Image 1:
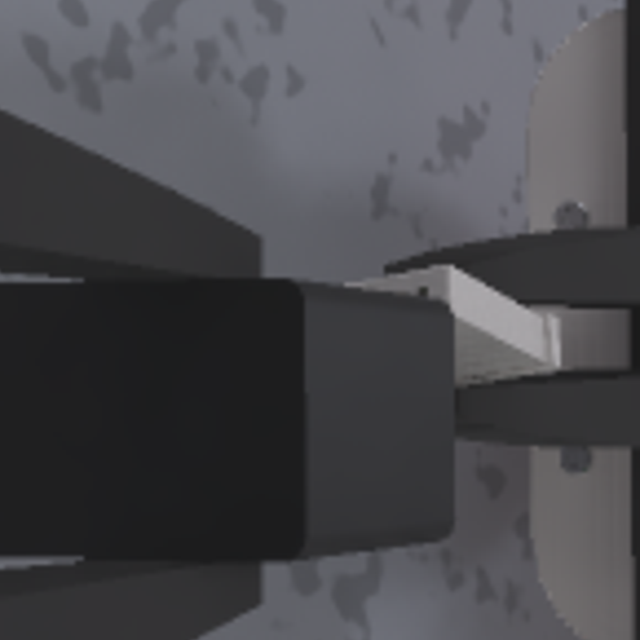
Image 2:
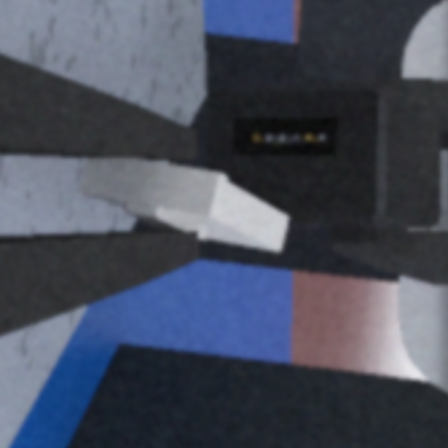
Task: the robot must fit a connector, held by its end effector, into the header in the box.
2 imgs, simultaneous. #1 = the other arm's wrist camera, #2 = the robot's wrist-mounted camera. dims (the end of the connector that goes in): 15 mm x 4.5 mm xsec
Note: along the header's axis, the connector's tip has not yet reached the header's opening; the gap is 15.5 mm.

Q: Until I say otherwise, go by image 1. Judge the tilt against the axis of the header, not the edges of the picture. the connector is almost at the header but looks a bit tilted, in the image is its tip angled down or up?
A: its tip is angled up.
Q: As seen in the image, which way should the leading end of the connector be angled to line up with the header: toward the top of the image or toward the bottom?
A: bottom
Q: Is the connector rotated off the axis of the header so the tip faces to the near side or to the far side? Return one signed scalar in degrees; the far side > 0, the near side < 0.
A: 3
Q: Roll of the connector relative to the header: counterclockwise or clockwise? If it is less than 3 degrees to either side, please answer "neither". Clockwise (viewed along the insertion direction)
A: Clockwise
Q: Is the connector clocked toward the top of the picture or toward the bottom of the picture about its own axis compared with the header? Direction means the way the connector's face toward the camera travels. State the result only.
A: Up
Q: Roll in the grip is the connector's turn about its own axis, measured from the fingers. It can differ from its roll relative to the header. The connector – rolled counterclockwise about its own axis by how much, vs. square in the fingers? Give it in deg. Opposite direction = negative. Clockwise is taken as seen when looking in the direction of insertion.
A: -9
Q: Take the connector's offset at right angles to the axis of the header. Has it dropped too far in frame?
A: No
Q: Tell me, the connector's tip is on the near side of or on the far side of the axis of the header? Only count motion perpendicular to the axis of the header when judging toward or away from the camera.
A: Far side
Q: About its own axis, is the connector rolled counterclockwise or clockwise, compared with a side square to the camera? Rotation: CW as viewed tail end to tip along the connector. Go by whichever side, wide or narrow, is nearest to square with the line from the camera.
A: Clockwise
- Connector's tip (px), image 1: [371, 303]
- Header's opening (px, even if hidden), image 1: [291, 450]
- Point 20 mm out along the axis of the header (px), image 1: [396, 447]
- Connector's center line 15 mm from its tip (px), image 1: [445, 340]
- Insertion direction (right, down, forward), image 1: [-0.28, 0.02, -0.96]
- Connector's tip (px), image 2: [231, 224]
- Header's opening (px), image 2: [284, 136]
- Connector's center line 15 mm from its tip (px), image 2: [180, 199]
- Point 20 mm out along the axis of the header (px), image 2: [218, 122]
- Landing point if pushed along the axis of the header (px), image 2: [281, 227]
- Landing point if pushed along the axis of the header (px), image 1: [288, 293]
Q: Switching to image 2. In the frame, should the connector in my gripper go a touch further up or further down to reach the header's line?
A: up
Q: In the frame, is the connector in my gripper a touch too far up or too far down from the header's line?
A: down
